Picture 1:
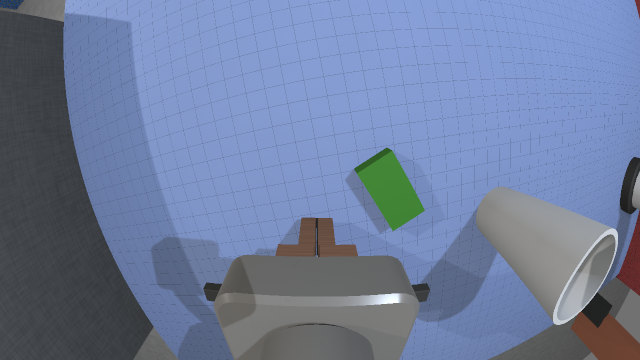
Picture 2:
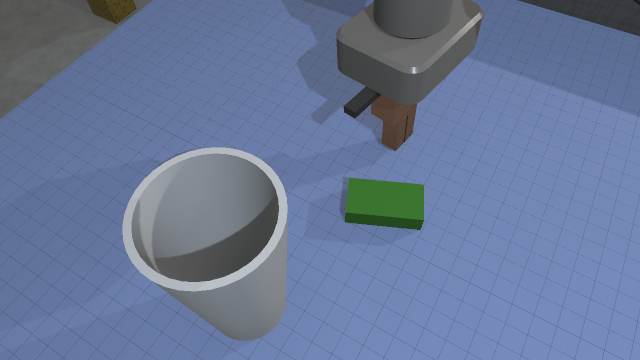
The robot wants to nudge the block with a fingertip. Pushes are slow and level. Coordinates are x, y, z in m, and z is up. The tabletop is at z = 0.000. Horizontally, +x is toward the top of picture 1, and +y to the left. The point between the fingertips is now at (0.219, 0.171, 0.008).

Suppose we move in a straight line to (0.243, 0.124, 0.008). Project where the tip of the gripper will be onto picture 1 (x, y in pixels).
(384, 193)

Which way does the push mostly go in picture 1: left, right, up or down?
right

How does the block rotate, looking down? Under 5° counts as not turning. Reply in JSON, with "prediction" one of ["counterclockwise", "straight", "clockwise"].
{"prediction": "straight"}
